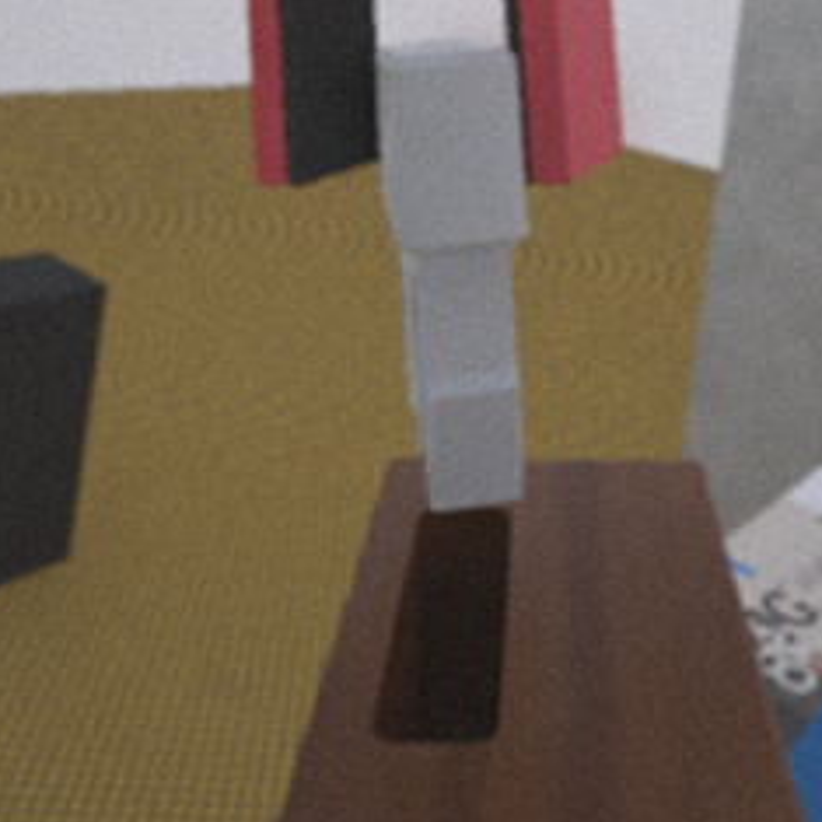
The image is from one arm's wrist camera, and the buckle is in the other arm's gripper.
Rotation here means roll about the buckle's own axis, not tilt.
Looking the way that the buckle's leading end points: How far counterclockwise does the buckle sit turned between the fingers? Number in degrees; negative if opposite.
32
